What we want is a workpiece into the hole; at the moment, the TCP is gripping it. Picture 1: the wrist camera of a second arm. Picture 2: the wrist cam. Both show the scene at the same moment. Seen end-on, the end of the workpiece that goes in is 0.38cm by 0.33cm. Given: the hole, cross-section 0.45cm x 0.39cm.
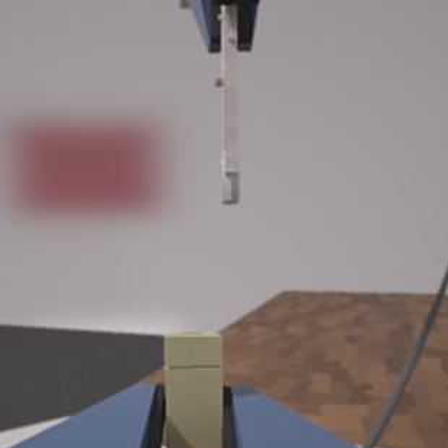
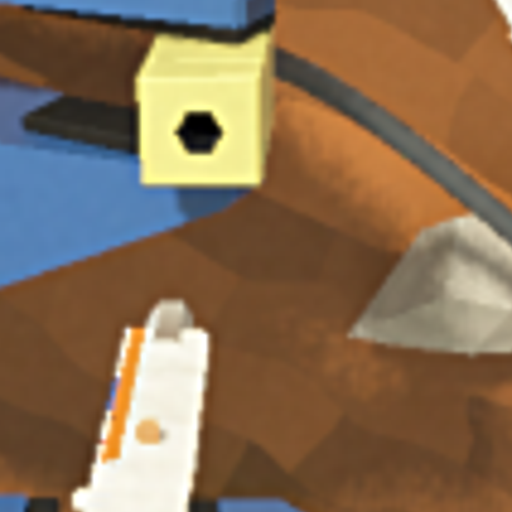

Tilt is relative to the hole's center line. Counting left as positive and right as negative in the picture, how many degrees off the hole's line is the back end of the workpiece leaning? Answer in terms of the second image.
-2°
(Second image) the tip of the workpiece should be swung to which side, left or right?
right
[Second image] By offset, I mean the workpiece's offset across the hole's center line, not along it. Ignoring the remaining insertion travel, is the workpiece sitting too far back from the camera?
Yes.
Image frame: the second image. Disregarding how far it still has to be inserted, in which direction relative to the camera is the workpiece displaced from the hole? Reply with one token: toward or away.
away
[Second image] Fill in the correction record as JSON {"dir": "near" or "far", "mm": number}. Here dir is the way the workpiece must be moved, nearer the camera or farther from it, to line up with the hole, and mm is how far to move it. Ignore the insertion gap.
{"dir": "near", "mm": 7.6}
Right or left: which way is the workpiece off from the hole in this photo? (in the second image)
It's off to the right.
